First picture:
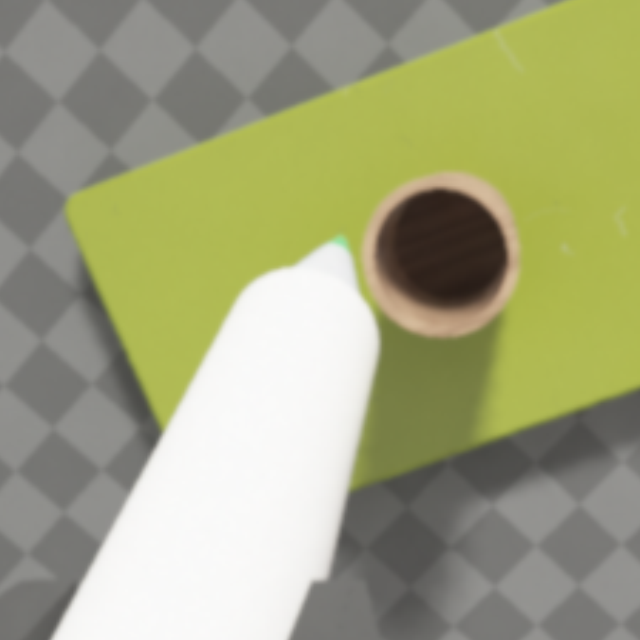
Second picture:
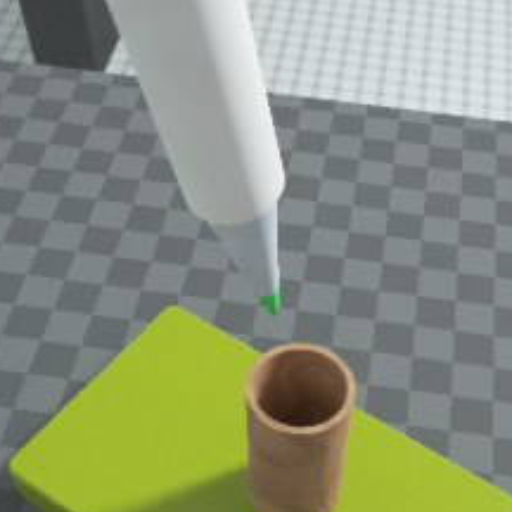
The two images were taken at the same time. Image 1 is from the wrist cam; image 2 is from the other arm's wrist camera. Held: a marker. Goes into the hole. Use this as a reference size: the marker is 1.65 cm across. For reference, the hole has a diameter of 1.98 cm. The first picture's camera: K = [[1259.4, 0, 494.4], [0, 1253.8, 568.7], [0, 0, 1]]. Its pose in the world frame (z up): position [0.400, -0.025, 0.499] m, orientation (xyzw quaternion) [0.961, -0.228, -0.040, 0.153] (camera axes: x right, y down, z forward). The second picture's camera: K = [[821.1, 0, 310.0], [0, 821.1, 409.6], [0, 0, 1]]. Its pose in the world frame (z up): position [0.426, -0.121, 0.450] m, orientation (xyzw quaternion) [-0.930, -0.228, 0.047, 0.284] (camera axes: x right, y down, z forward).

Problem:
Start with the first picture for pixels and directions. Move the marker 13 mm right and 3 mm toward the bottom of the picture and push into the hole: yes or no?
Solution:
No. Tilt the marker's tail end 12 deg toward the top of the picture, pivoting on its leading end. Then make that move, and push it straight in.
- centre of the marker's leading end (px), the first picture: (340, 242)
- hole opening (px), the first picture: (441, 257)
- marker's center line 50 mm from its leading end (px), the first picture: (289, 378)
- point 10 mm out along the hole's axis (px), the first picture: (437, 263)
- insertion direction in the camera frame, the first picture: [0.01, -0.31, 0.95]
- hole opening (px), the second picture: (300, 387)
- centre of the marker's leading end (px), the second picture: (273, 312)
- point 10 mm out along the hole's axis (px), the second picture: (302, 357)
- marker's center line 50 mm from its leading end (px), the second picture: (218, 135)
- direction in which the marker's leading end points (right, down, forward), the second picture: [0.13, 0.43, 0.89]
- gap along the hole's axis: 9 mm
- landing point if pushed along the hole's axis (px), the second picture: (273, 339)
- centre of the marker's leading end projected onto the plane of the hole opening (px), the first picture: (348, 239)

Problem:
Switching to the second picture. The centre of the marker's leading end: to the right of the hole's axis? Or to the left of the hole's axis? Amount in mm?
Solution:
left, 6 mm

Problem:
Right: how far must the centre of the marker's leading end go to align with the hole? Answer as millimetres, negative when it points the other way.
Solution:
6
